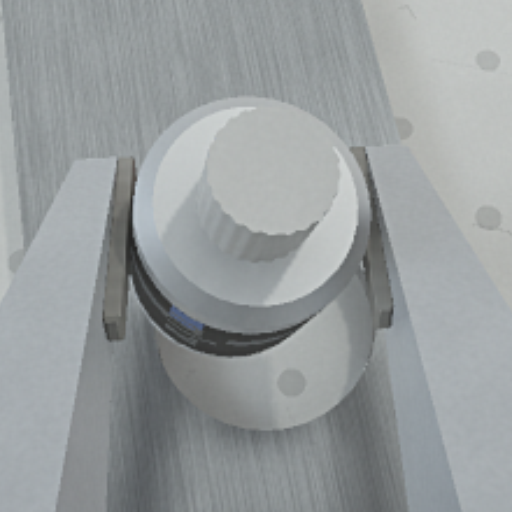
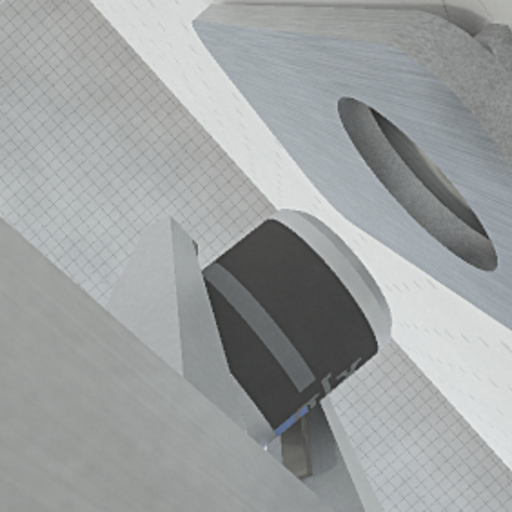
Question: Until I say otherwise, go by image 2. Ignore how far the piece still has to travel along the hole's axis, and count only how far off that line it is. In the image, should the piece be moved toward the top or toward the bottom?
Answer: Top

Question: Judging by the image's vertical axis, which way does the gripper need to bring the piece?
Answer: Up

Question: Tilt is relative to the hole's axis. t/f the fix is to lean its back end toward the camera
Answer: false

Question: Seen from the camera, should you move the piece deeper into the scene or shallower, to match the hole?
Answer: Shallower

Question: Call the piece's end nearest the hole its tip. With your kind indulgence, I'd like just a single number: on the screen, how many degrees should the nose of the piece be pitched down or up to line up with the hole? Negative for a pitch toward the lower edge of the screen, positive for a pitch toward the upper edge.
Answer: +3°

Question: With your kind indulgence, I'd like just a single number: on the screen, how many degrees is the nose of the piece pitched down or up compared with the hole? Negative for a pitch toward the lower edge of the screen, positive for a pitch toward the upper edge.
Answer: -3°

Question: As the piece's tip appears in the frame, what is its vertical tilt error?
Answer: Tip tilted down
